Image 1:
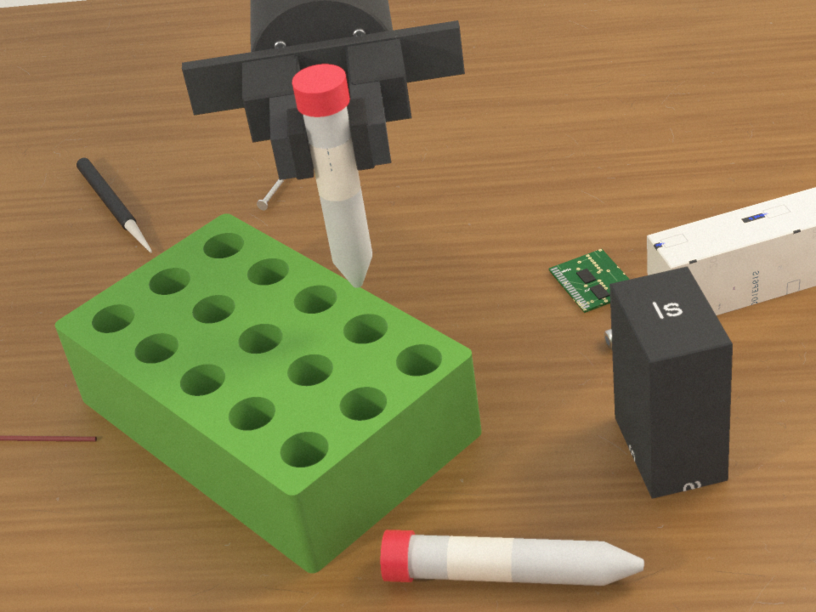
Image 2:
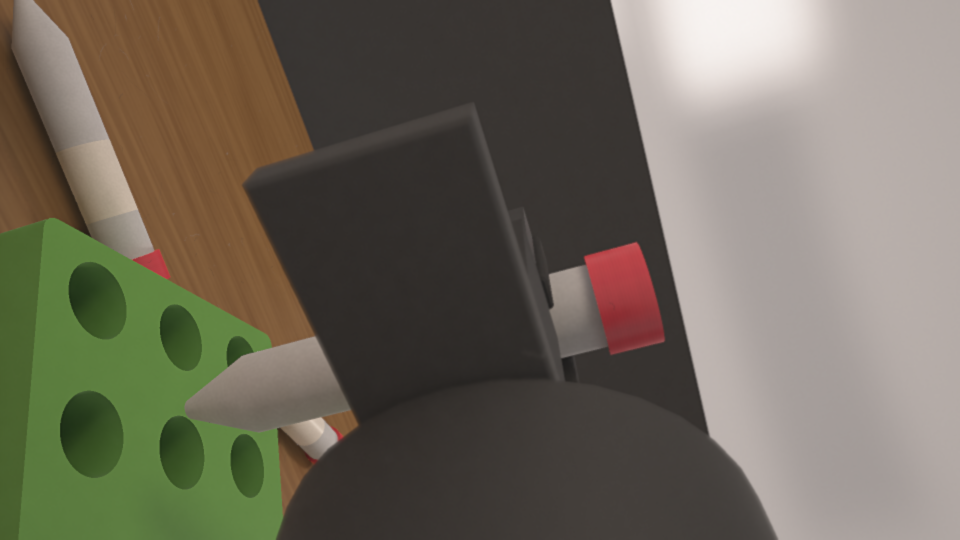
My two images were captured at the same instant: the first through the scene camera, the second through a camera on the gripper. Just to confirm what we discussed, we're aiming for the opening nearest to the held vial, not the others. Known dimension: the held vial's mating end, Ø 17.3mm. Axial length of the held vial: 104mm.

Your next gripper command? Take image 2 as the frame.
It's lined up and straight, so push it straight in.
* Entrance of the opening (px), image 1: (365, 328)
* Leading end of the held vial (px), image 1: (357, 284)
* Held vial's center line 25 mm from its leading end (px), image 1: (349, 239)
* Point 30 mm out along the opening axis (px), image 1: (355, 276)
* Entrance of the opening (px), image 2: (93, 433)
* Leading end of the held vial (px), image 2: (190, 409)
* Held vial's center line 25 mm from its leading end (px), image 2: (292, 383)
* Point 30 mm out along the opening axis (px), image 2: (211, 403)
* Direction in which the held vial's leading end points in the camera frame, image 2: [-0.96, 0.26, 0.14]
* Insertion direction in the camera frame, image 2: [-0.96, 0.26, 0.14]
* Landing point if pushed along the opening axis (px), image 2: (91, 434)
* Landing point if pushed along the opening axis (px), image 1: (365, 327)
